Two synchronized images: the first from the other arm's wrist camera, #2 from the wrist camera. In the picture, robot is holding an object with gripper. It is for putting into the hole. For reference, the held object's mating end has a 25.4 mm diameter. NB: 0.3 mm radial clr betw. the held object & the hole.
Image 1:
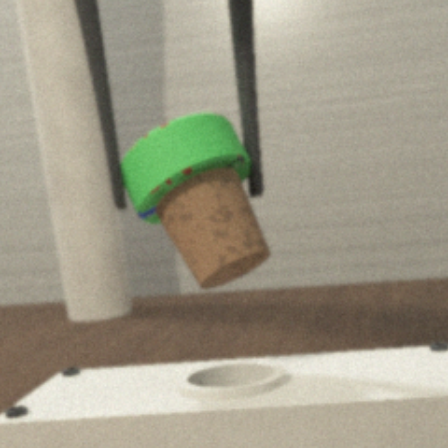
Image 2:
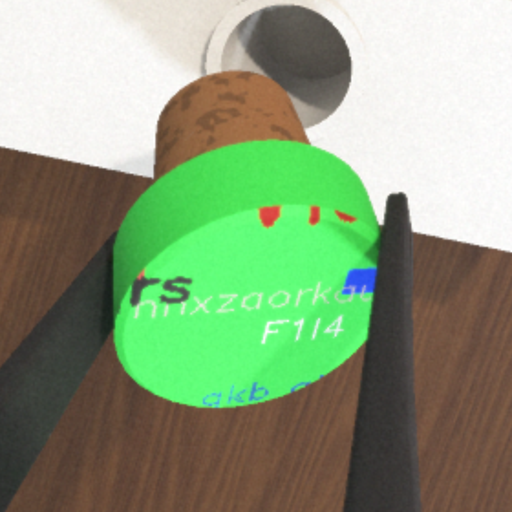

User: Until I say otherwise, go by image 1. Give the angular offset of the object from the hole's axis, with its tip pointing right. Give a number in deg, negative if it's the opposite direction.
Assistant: +20
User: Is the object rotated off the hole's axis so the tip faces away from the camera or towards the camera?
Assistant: towards
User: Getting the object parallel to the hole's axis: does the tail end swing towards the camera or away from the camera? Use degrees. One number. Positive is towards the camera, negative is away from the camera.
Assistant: +20
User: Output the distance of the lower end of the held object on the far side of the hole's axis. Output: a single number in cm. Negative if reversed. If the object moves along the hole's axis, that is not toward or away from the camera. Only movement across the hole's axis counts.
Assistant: +0.22
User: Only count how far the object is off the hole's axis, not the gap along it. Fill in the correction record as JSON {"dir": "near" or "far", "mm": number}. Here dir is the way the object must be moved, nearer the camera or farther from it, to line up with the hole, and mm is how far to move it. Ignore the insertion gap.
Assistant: {"dir": "near", "mm": 2.2}
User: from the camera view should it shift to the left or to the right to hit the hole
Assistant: to the left
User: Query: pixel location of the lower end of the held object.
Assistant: (235,270)
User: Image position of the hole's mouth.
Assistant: (231,374)
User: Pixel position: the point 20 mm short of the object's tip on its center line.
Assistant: (204,208)
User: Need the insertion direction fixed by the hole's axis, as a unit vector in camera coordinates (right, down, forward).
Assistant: [0.09, 0.96, 0.26]
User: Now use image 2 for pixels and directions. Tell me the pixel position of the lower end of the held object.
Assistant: (226,126)
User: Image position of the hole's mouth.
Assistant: (286,68)
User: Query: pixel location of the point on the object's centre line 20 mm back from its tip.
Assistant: (243,211)
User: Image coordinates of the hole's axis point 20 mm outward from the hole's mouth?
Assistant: (266,98)
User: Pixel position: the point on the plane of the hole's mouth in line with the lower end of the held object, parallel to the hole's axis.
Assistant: (263,77)
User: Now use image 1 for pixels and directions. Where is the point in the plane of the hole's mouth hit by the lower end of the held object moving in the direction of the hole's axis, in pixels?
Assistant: (245,371)
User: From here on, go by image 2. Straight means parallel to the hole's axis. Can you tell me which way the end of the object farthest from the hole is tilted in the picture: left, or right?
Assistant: Right
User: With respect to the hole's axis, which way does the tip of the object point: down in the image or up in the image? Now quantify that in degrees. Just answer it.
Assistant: 21° up
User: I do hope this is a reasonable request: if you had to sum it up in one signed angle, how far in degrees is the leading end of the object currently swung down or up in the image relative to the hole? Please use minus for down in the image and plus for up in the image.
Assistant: +21°
